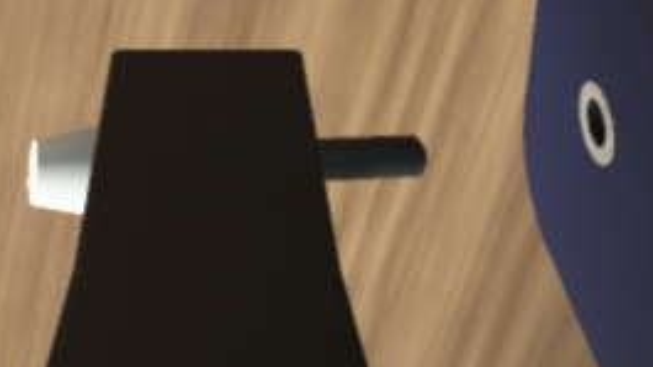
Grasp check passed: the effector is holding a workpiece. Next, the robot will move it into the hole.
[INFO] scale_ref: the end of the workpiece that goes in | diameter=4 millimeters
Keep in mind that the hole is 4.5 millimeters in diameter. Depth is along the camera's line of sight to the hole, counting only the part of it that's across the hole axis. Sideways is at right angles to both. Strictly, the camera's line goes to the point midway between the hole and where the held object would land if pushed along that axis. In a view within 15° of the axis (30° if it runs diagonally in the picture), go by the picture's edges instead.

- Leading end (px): (420, 155)
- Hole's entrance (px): (596, 123)
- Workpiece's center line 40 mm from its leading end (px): (39, 171)
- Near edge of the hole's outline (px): (605, 122)
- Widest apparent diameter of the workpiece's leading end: 30 px
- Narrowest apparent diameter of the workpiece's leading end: 13 px
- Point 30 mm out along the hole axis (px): (292, 123)
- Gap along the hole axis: 15.9 mm
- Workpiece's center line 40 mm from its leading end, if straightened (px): (41, 155)
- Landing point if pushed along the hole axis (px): (570, 155)
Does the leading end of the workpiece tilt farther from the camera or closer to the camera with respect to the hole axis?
Farther
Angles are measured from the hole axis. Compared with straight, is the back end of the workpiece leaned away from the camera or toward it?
Toward the camera
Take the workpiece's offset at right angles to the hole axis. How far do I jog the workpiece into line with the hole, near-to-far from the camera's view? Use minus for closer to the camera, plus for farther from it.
-8.4 mm
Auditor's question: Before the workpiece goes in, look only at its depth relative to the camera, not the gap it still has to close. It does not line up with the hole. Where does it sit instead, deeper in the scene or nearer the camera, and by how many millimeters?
Deeper in the scene, 8.4 mm
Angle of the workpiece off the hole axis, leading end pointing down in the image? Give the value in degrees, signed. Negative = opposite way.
-2
